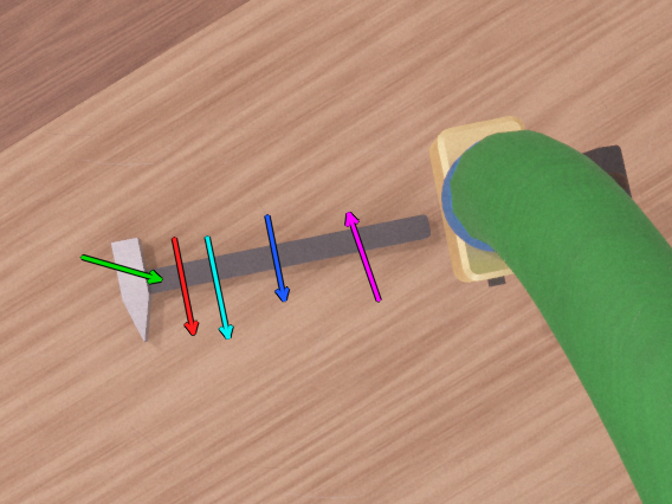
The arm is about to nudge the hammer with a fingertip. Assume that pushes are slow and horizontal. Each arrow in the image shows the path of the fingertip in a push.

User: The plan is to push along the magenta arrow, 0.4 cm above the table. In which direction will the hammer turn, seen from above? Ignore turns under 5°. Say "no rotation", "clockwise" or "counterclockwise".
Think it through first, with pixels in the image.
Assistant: The push goes from (378, 299) to (349, 214).
In the image, it goes mostly up.
The center of mass is at (158, 277).
The push's line passes right of the center of mass.
Pushing up, right of the center of mass, turns it counterclockwise.
Answer: counterclockwise
